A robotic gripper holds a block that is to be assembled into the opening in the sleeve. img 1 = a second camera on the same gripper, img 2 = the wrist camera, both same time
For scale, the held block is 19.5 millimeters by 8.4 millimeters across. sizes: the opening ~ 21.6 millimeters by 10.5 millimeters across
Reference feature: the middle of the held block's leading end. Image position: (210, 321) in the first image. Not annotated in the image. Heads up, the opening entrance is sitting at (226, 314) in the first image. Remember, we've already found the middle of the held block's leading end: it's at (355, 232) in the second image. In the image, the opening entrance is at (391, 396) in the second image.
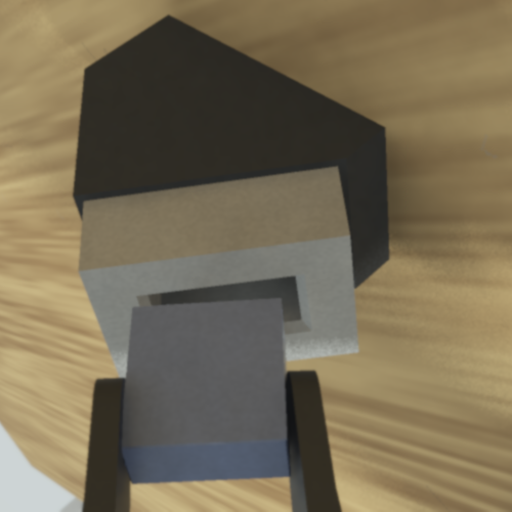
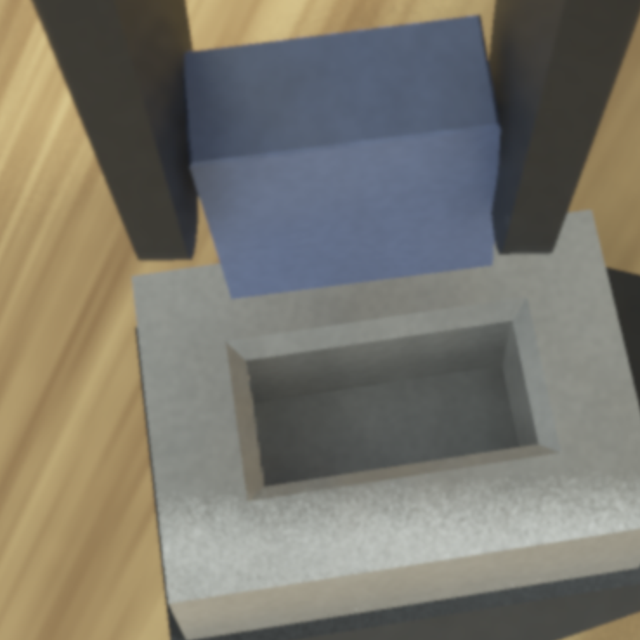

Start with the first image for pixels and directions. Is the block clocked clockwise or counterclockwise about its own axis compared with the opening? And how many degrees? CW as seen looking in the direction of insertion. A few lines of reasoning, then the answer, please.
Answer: Across its leading end, its midline runs from (137, 326) to (283, 317)
Matched to the opening, that would run from (138, 327) to (282, 315)
So it's rolled about 2° clockwise
Final answer: 2° clockwise
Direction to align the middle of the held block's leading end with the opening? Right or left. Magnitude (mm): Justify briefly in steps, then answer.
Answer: Leading end at (210, 321), opening at (226, 314)
Gap along the axis ≈ 9.2 mm
Pushed straight in, it lands at (207, 270)
Its miss has a component of 16.4 px left
Scale that way ≈ 6.97 px/mm
Offset = 16.4 / 6.97 = 2.4 mm
Final answer: 2.4 mm right
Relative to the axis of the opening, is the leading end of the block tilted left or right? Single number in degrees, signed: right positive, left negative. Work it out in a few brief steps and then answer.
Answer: Leading end at (210, 321)
20 mm back along its center line: (206, 452)
If it were straight, that would be at (215, 452)
The difference has a component of 8.6 px left
At about 8.38 px/mm, that's 8.6 / 8.38 = 1.0 mm
Its tail end leans asin(1.0 / 20) = 3° that way, so its leading end points right
Final answer: 3
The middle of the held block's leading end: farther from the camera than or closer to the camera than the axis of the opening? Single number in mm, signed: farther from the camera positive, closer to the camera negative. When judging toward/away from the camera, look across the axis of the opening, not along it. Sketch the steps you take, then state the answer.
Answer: The first image: leading end at (210, 321), opening at (226, 314)
The second image: leading end at (355, 232), opening at (391, 396)
Let g be the gap along the axis, d the offset away from the first image's camera, and s the offset to the right in the first image
s ≈ -2.4 mm
In the first image it looks 0.9 mm out along the axis: 0.77 g + 0.63 d + 0.01 s = 0.9
In the second image it looks 12.1 mm out along the axis: 0.33 g - 0.94 d + 0.09 s = 12.1
Solving: g = 9.3 mm, d = -9.9 mm
Final answer: -9.9
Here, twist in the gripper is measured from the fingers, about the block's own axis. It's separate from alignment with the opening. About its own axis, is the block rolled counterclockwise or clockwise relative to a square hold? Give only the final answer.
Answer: counterclockwise
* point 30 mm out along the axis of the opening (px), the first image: (237, 498)
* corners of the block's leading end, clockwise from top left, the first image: (132, 305), (281, 296), (285, 336), (143, 345)
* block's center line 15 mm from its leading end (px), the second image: (343, 137)
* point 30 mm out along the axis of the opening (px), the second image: (399, 234)
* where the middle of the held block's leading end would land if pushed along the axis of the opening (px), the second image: (355, 281)
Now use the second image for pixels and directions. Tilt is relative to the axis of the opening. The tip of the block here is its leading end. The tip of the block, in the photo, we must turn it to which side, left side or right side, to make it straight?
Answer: left
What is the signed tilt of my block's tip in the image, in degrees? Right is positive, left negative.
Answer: 3°
